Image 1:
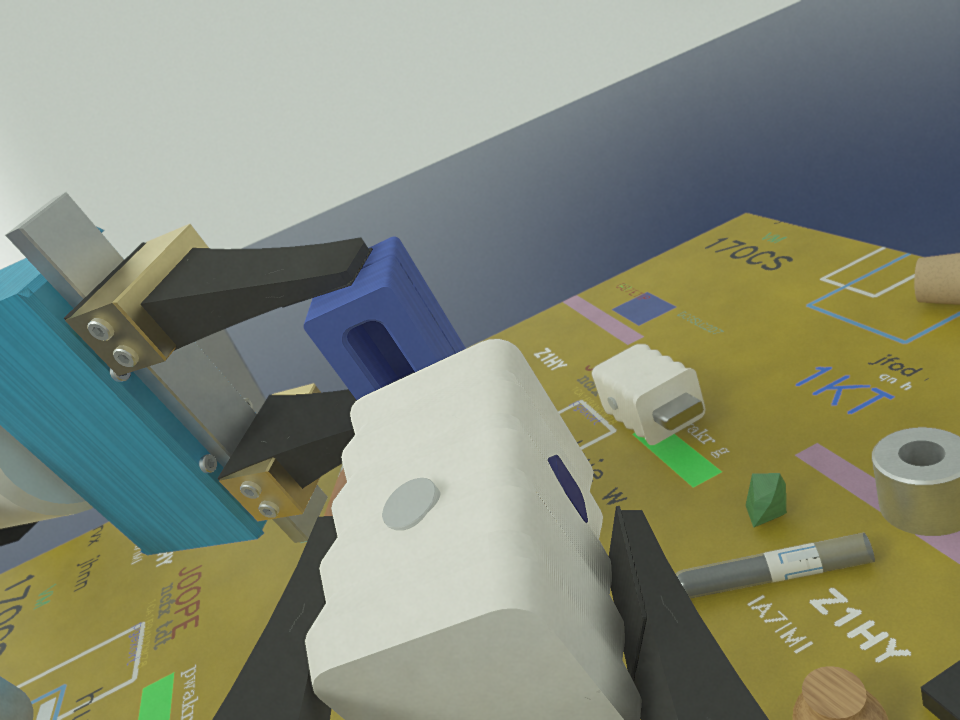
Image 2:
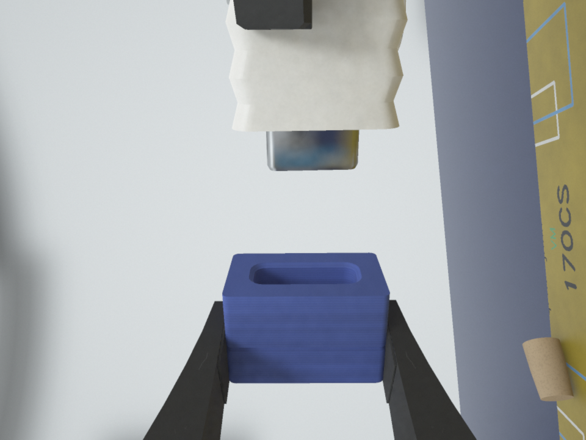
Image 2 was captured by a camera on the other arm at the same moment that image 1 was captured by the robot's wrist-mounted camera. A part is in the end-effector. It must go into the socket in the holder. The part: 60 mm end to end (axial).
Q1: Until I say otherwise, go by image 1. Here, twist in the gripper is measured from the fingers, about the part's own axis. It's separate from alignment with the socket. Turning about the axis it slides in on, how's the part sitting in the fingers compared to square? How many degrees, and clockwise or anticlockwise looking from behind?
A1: 28 degrees anticlockwise

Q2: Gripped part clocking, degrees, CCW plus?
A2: +28°

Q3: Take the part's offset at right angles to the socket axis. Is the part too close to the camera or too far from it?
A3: Too close

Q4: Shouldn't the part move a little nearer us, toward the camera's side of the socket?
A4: No

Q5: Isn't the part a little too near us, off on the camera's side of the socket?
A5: Yes

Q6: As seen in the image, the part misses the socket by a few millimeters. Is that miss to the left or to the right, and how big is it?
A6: To the right, 17 mm

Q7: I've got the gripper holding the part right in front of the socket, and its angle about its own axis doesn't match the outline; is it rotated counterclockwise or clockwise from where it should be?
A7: It's rotated 2° counterclockwise from where it should be.

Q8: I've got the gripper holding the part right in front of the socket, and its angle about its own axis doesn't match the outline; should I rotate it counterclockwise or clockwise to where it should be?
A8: Rotate it 2° clockwise.

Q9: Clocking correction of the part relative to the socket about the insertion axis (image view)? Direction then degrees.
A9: CW 2 deg
